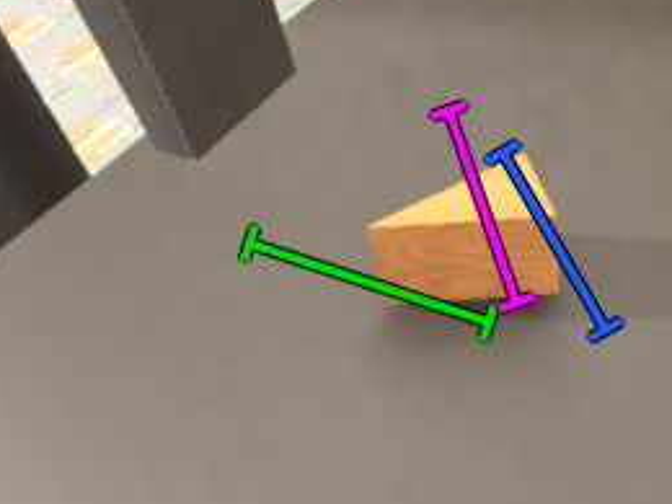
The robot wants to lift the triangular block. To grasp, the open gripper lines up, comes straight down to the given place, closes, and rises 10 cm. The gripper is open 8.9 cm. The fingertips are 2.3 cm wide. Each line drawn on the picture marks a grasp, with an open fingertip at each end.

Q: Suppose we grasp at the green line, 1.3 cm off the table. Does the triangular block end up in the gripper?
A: No
